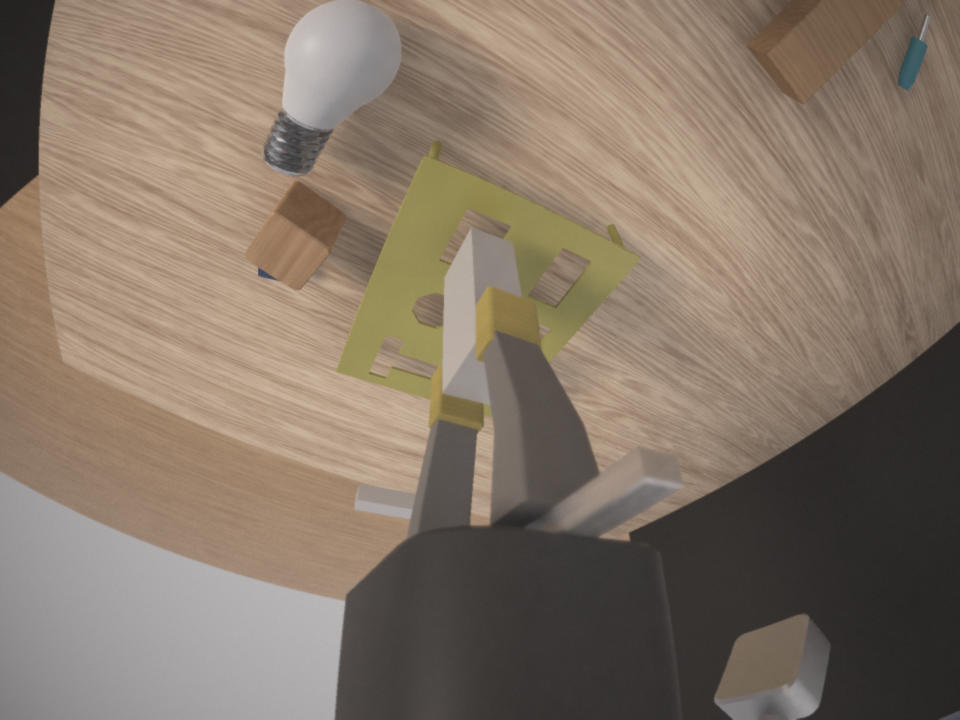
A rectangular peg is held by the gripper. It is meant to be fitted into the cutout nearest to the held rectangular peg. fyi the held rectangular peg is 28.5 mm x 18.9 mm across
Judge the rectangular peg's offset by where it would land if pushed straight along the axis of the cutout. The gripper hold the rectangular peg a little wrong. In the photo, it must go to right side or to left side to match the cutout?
Left side

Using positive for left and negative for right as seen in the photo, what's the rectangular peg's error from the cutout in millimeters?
-1.2 mm

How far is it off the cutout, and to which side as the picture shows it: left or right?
1.2 mm to the right

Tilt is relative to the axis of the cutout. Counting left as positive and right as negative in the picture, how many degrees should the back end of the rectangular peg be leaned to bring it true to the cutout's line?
2°

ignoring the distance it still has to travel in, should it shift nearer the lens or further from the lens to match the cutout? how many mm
further from the lens, 1.1 mm
